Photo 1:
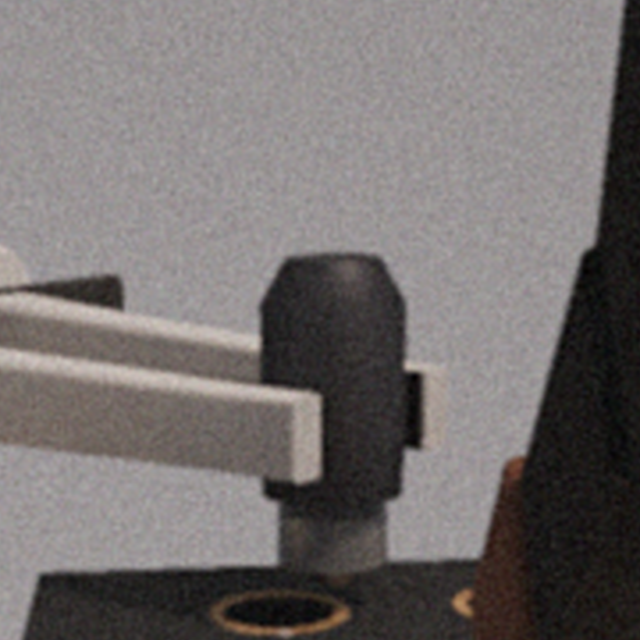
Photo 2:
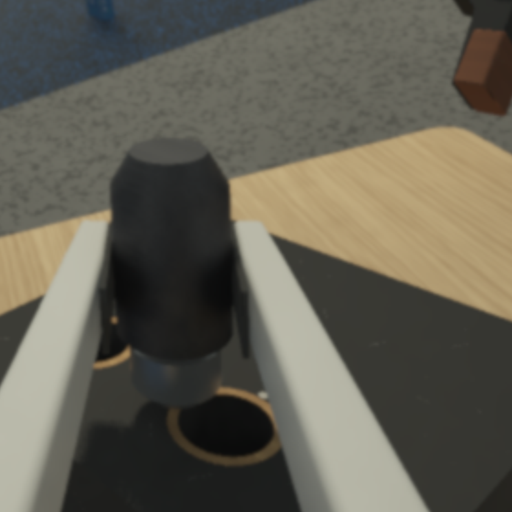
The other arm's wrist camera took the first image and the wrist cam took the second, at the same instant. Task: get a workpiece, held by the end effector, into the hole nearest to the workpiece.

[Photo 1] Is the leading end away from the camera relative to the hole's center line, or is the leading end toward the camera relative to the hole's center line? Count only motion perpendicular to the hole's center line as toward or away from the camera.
away
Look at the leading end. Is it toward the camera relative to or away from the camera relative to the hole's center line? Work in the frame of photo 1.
away
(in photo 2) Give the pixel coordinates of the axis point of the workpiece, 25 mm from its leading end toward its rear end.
x=172, y=275
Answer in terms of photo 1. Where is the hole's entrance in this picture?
x=279, y=612
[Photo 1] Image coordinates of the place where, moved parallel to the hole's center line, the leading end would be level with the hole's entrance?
x=332, y=603
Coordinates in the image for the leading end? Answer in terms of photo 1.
x=332, y=574
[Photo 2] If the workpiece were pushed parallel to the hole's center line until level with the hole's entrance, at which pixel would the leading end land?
x=176, y=410
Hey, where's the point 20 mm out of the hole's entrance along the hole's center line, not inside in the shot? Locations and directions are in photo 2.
x=223, y=332
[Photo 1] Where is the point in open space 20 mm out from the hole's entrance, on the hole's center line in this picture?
x=277, y=493
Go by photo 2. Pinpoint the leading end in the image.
x=176, y=388
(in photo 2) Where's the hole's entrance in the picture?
x=225, y=423
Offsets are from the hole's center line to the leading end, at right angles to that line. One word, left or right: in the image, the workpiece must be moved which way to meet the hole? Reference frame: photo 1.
left
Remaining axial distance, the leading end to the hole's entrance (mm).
5.0 mm
